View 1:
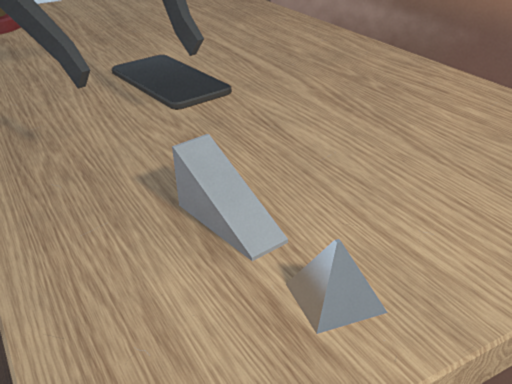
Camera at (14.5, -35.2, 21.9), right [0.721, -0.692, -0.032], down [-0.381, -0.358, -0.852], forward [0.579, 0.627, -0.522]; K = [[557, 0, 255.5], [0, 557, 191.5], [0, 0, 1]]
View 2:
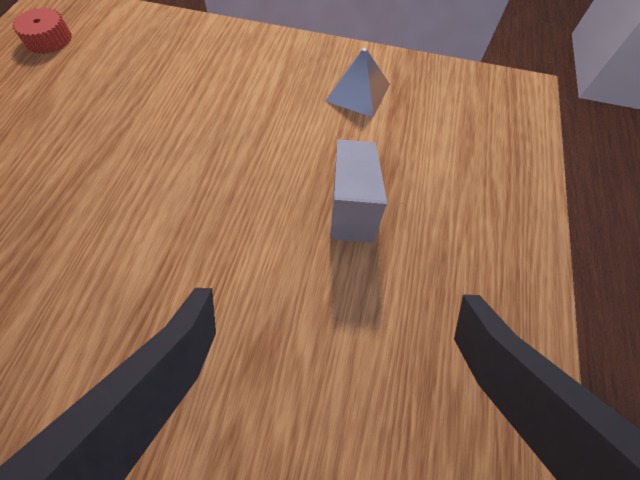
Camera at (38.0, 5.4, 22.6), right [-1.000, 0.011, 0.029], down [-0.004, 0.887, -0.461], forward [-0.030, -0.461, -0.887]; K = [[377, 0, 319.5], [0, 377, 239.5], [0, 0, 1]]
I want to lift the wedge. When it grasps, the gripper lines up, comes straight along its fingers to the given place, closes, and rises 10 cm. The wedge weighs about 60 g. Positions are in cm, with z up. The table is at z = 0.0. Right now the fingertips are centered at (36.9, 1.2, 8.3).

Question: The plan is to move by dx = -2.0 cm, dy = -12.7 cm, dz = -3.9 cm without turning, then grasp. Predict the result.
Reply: The fingers miss it, and close on air.

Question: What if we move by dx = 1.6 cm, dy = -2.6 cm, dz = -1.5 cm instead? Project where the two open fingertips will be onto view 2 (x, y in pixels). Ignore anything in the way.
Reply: (193, 265) and (402, 271)

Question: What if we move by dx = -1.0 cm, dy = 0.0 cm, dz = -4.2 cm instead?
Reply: (254, 336) and (448, 341)

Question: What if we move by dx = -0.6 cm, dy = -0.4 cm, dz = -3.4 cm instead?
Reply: (243, 324) and (443, 329)

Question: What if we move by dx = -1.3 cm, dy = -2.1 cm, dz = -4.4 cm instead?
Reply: (263, 297) and (445, 302)

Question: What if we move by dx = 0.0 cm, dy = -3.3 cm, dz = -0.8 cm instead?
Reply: (227, 244) and (438, 250)

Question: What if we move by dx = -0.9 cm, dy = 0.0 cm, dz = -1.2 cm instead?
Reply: (242, 319) and (469, 325)

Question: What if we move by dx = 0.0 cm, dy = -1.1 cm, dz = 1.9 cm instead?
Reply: (205, 265) and (471, 272)

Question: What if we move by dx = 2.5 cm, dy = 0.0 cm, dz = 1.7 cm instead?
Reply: (129, 296) and (404, 303)
